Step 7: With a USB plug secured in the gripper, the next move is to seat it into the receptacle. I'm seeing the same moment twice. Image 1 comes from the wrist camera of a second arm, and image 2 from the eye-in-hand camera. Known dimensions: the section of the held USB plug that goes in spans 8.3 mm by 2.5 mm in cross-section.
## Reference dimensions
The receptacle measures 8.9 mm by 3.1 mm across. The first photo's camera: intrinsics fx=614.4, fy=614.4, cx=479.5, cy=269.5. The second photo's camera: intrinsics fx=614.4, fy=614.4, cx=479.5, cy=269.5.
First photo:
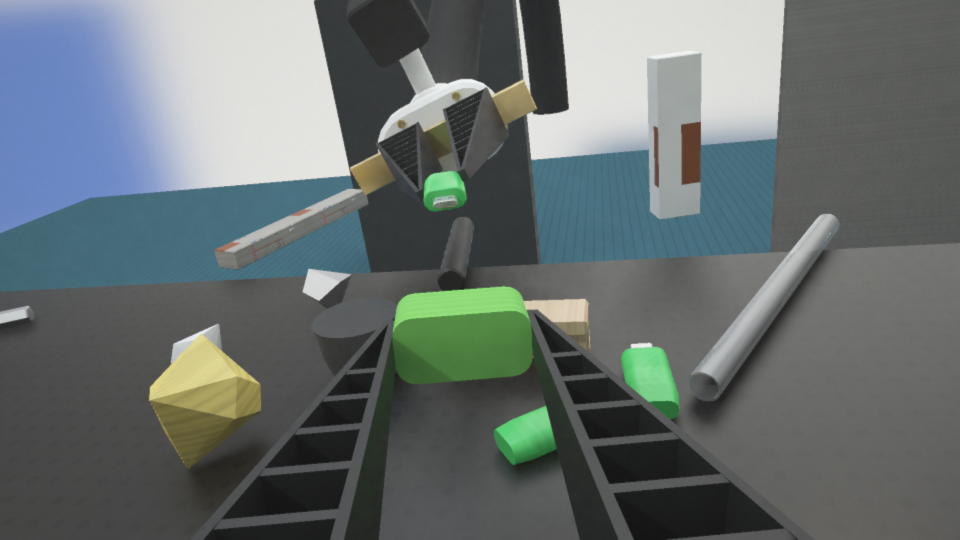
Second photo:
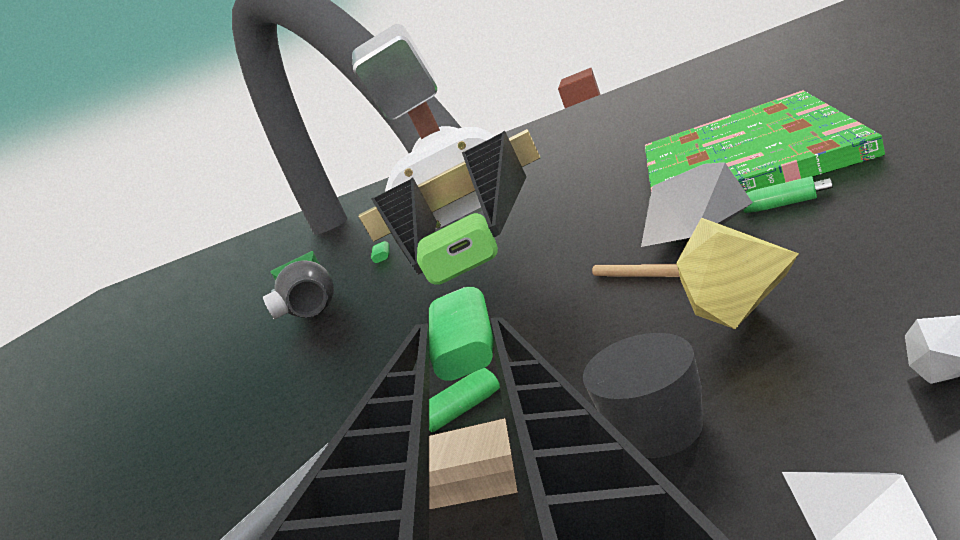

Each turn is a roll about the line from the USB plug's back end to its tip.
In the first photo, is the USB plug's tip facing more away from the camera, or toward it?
toward
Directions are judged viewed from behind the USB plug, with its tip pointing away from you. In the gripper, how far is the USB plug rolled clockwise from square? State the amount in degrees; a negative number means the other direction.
-18
